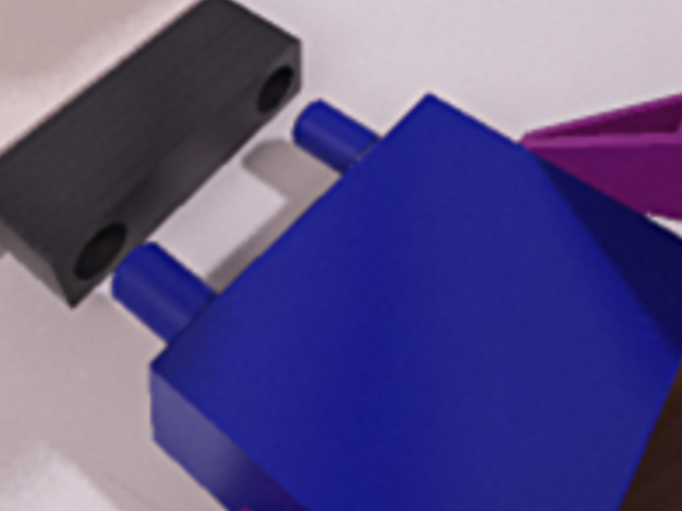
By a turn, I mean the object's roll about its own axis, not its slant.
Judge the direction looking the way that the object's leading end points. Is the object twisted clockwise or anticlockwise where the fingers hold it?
Clockwise
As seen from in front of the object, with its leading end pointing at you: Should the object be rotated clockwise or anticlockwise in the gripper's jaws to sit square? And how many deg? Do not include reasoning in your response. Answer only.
Clockwise, 9°
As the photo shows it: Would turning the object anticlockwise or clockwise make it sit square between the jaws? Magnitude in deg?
Anticlockwise, 9°
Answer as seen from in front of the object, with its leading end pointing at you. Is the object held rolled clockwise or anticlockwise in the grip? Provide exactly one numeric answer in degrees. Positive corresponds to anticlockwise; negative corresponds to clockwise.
9
